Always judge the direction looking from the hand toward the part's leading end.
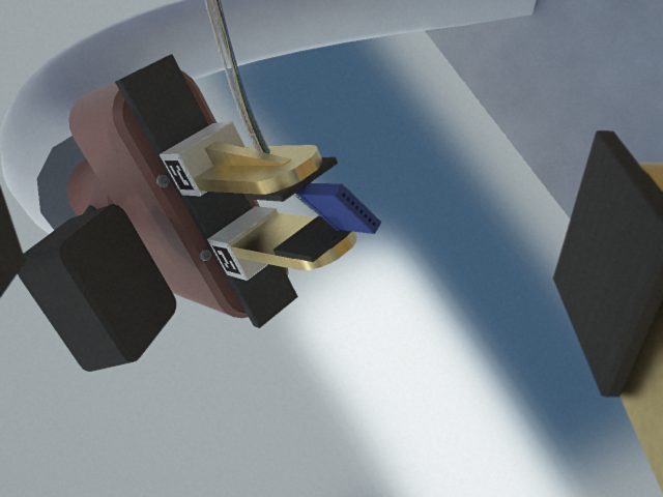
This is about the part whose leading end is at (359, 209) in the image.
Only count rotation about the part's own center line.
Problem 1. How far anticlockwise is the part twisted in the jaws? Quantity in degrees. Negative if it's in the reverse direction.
-23
